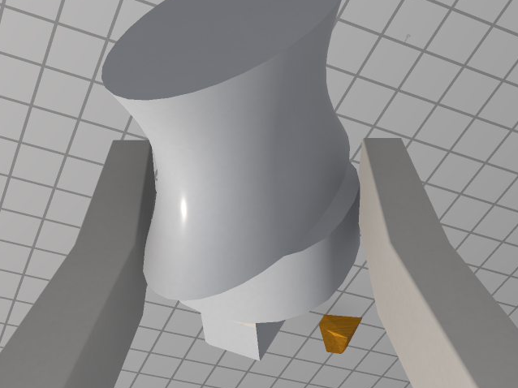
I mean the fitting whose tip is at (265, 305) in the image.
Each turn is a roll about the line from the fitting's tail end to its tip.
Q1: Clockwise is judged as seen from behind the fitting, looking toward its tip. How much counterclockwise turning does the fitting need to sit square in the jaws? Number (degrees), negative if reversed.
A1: +27.4
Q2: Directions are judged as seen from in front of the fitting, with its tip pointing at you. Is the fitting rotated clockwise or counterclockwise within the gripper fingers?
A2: counterclockwise
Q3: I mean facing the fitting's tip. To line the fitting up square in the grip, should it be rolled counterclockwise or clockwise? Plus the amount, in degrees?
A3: 27.4° clockwise
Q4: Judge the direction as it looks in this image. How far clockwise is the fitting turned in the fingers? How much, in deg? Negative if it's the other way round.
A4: +27.4
